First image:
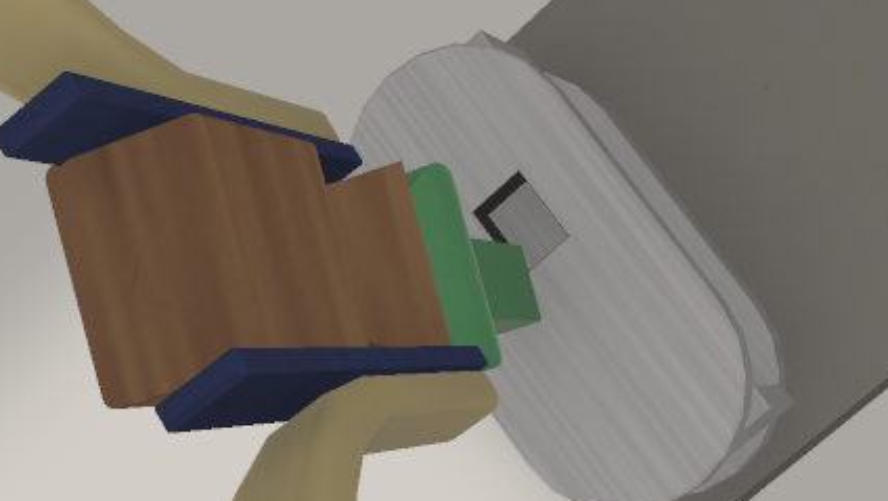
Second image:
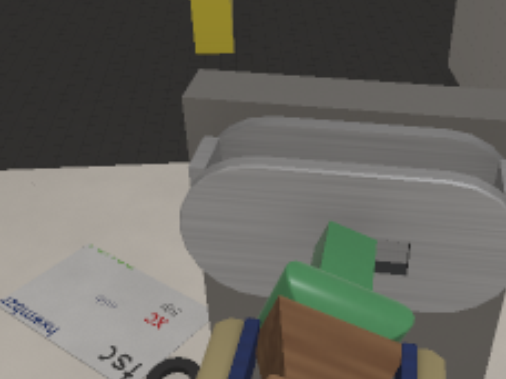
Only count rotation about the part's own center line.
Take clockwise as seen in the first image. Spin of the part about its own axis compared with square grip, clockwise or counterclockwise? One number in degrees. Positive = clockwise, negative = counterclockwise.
+18
